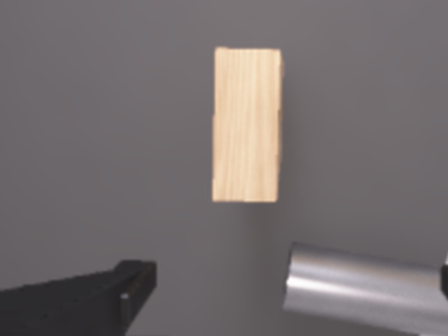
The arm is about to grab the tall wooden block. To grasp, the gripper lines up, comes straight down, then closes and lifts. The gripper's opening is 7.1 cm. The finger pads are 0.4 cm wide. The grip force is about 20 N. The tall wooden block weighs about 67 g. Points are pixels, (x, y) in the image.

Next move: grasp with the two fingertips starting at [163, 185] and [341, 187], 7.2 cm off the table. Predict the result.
It's held firmly, and lifts cleanly.
